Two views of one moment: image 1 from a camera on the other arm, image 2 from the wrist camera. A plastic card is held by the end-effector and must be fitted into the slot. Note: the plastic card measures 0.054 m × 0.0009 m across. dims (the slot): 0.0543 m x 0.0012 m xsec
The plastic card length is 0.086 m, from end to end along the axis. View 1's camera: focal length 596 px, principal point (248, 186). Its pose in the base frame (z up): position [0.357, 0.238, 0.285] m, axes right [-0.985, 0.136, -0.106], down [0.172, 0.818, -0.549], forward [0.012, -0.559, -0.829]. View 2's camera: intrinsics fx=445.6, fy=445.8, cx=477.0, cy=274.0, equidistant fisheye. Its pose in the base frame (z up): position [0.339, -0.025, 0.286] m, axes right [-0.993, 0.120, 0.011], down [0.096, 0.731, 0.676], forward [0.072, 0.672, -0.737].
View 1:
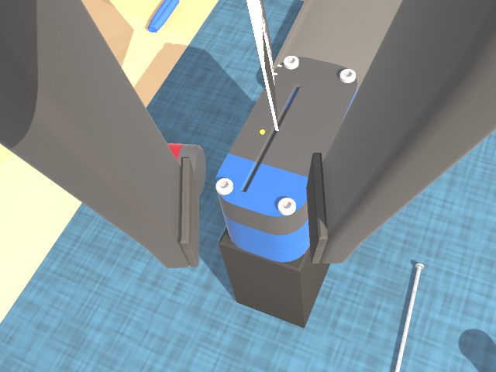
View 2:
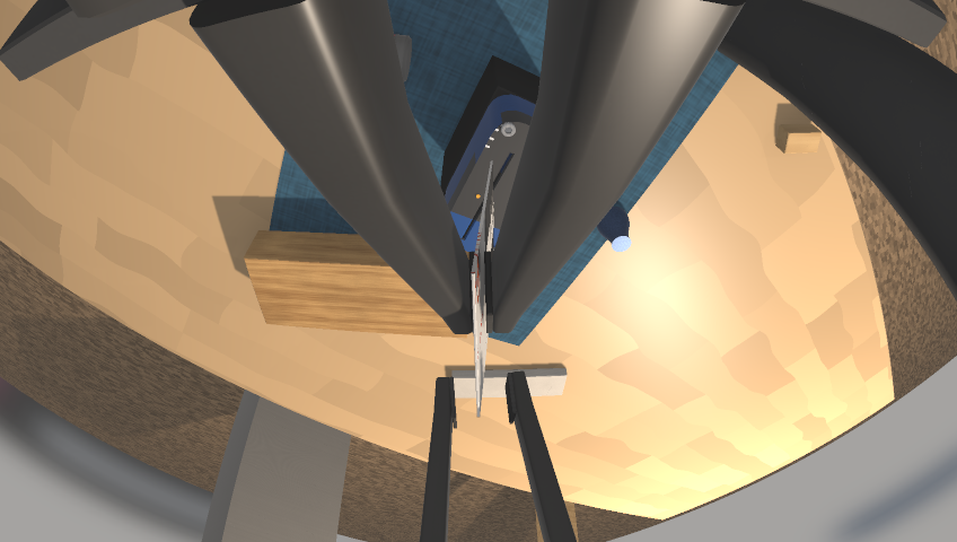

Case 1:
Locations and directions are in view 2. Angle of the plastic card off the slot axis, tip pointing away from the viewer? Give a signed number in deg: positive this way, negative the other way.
10

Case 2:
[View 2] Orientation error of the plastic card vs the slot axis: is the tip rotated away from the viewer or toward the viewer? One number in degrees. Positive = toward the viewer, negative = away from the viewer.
-10

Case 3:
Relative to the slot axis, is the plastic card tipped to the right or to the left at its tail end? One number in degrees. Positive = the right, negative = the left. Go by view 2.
-5

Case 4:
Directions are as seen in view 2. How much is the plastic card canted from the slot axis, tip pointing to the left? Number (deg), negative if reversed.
-5

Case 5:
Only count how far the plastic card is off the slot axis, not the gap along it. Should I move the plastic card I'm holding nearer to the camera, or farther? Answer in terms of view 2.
I should move it farther.

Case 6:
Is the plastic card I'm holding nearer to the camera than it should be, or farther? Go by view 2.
It's nearer than it should be.

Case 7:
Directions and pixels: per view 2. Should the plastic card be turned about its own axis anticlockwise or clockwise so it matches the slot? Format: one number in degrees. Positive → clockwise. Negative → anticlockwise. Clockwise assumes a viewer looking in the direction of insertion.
27

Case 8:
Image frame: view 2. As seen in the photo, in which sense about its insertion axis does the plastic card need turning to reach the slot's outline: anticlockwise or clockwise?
clockwise
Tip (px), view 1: (273, 81)
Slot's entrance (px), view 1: (272, 135)
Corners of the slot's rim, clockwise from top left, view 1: (295, 87), (298, 87), (246, 188), (243, 187)
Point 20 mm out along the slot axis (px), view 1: (268, 100)
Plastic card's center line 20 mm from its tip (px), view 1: (263, 33)
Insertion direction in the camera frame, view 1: [0.11, 0.55, 0.83]
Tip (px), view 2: (492, 219)
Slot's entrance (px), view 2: (485, 198)
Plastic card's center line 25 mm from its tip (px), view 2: (489, 247)
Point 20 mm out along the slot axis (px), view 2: (486, 222)
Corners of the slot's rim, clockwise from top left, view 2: (509, 155), (511, 156), (465, 237), (462, 236)
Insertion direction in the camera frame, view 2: [-0.01, -0.68, 0.74]
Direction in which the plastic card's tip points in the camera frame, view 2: [0.08, -0.54, 0.84]
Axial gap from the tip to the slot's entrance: 24 mm
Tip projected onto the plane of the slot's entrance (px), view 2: (490, 190)
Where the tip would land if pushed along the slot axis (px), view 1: (277, 124)
